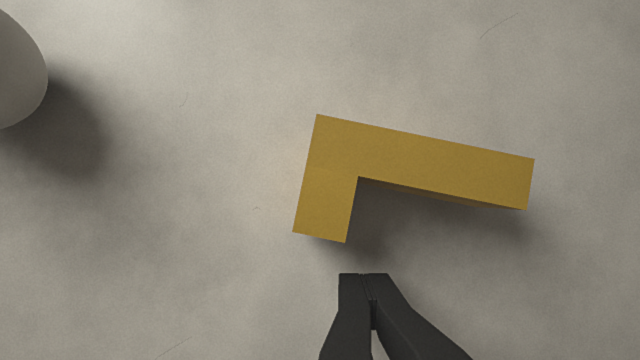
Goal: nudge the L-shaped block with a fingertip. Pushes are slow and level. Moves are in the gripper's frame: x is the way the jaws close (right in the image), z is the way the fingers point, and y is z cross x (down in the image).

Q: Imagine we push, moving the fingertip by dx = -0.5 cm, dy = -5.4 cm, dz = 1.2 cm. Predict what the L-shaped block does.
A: It slides, and turns clockwise by about 40° (seen from above).

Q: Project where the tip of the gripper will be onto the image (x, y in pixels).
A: (350, 159)

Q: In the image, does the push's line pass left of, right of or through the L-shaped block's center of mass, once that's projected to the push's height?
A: Left of it
